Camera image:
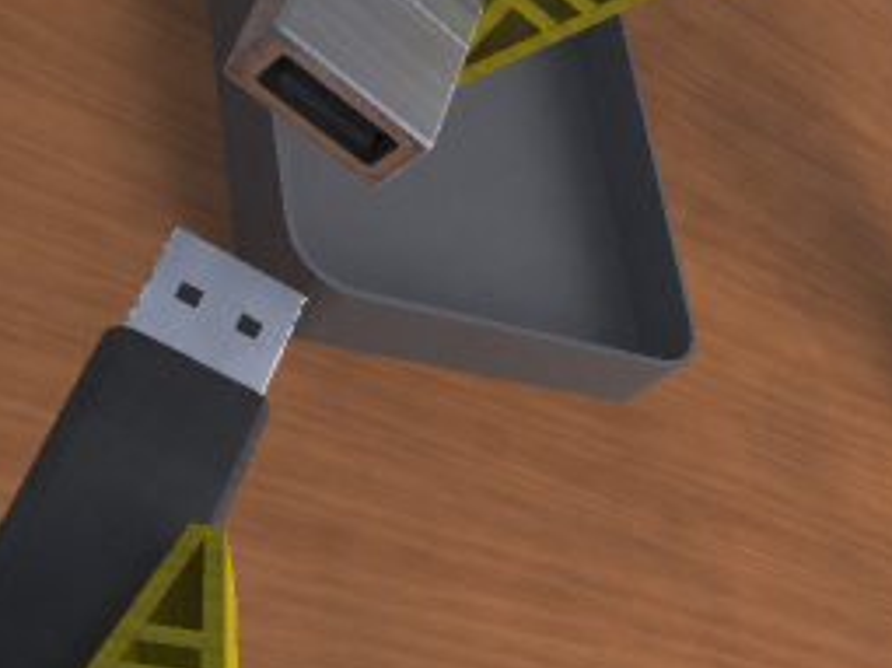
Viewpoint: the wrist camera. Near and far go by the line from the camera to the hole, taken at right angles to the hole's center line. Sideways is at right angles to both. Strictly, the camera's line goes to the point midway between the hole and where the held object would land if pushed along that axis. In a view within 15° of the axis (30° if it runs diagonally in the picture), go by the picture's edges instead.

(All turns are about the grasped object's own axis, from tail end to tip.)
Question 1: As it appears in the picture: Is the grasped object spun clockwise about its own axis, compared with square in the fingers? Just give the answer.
yes
